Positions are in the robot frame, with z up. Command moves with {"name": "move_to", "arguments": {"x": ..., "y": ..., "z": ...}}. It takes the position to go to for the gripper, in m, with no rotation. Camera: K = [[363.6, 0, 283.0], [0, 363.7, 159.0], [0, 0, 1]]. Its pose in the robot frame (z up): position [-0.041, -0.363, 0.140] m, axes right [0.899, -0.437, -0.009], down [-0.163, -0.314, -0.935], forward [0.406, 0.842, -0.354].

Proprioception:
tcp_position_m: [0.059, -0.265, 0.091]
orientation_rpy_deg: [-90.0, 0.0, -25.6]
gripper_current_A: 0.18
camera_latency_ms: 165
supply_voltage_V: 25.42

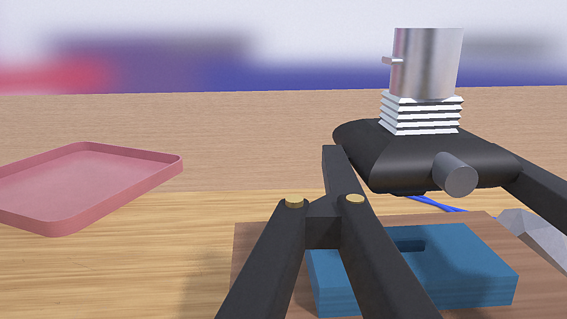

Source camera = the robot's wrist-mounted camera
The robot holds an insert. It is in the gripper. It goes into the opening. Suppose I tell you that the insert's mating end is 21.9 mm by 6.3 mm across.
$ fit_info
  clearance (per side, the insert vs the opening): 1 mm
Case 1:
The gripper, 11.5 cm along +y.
{"name": "move_to", "arguments": {"x": 0.059, "y": -0.150, "z": 0.091}}
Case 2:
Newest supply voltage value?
25.42 V
